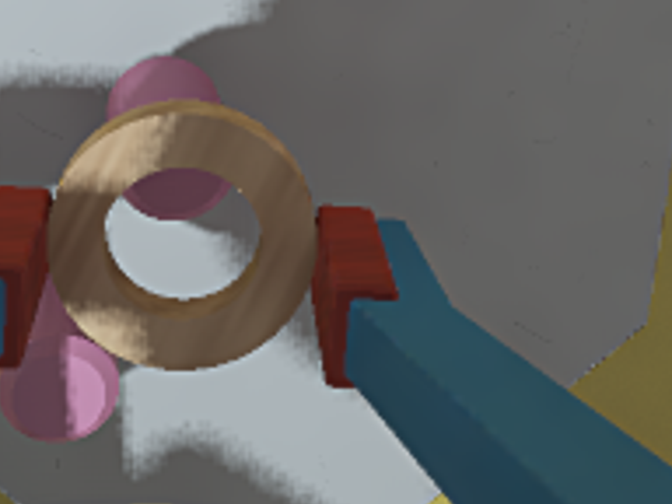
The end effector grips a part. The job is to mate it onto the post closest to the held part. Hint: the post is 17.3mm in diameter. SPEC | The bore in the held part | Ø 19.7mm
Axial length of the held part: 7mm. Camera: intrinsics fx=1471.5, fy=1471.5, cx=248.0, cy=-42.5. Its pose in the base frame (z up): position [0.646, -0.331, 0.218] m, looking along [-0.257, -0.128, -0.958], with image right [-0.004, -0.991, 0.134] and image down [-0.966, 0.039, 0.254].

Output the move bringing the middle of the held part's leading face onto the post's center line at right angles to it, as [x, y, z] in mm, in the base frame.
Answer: [0.9, -0.6, 0.0]
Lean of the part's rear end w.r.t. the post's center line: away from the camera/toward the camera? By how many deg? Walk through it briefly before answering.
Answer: Leading end at [183, 225]
10 mm back along its center line: [181, 254]
If it were straight, that would be at [190, 261]
The difference has a component of 7.9 px toward the camera
At about 7.54 px/mm, that's 7.9 / 7.54 = 1.0 mm
Its rear end leans asin(1.0 / 10) = 6° that way, so its leading end points away from the camera
Answer: toward, 6 degrees
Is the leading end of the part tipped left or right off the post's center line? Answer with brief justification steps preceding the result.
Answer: Leading end at [183, 225]
10 mm back along its center line: [181, 254]
If it were straight, that would be at [190, 261]
The difference has a component of 7.9 px left
At about 8.33 px/mm, that's 7.9 / 8.33 = 0.9 mm
Its rear end leans asin(0.9 / 10) = 5° that way, so its leading end points right
Answer: right
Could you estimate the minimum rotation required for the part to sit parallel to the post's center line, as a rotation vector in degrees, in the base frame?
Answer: [6, -5, 0]
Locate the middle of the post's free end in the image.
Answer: [176, 169]
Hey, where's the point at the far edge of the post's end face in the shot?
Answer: [186, 212]
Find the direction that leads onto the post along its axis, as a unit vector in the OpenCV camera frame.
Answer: [-0.13, -0.25, 0.96]
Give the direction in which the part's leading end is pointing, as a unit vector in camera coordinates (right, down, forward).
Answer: [-0.02, -0.17, 0.98]
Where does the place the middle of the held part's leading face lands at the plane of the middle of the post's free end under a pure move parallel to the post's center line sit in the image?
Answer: [172, 175]
